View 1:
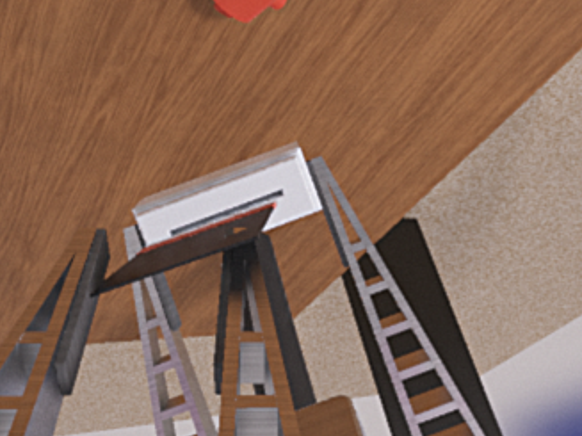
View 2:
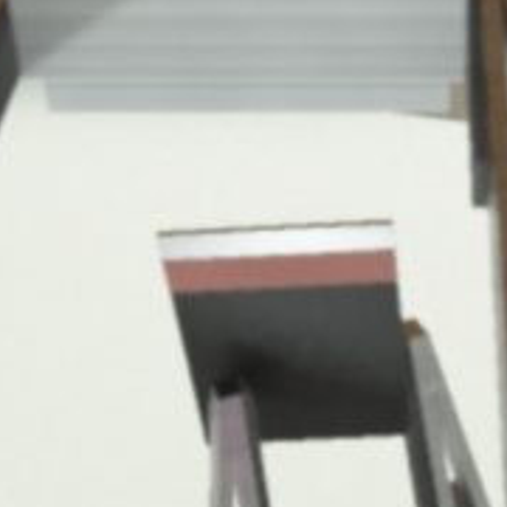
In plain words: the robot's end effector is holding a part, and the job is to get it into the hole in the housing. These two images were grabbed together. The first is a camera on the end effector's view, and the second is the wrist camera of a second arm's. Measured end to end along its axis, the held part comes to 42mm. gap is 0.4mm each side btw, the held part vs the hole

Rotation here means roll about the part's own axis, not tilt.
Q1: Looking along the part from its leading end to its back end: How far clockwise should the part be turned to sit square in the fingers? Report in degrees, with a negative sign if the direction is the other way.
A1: -20.4
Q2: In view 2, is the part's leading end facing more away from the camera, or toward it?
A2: toward
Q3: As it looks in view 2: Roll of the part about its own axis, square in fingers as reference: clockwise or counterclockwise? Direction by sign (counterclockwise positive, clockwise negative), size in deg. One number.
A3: -20.4
